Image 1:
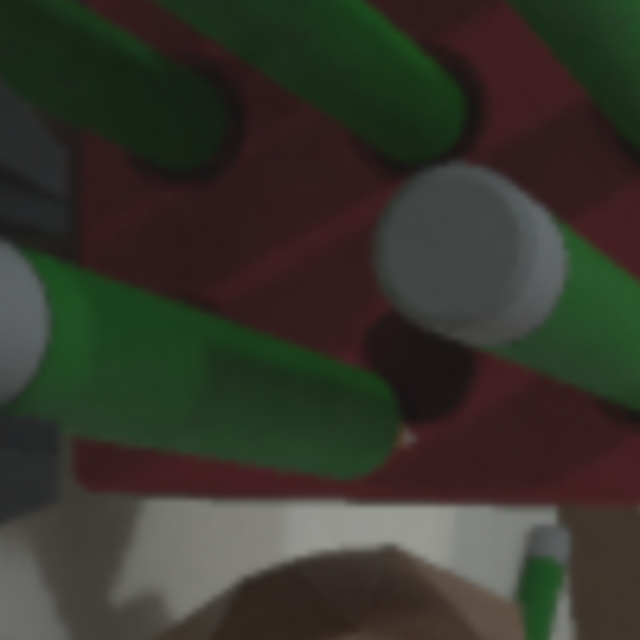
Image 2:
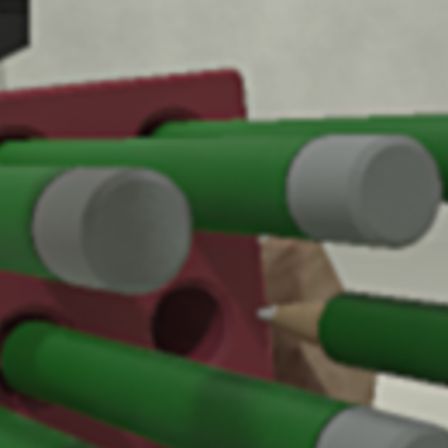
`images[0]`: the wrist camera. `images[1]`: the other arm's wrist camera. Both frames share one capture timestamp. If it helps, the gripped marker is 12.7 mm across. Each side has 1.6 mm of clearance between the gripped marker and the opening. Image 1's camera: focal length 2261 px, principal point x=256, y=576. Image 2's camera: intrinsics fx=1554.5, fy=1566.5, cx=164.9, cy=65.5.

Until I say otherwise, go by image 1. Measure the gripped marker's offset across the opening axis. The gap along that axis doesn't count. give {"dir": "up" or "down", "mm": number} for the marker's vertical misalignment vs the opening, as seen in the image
{"dir": "down", "mm": 10.1}
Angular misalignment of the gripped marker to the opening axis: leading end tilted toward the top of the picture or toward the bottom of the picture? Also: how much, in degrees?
Down, 1°
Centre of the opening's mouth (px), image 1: x=411, y=363
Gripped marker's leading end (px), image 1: x=406, y=438
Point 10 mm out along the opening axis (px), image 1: x=392, y=357
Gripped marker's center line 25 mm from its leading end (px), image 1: x=356, y=425
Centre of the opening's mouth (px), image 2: x=191, y=328
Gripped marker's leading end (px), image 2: x=261, y=313
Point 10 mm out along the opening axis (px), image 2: x=217, y=333
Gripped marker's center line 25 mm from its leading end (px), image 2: x=332, y=325
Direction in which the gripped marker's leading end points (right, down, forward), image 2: [-0.43, 0.06, 0.90]
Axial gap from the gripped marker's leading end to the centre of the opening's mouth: 9.1 mm
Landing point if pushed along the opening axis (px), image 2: x=237, y=309
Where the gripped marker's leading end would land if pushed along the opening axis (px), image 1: x=423, y=441
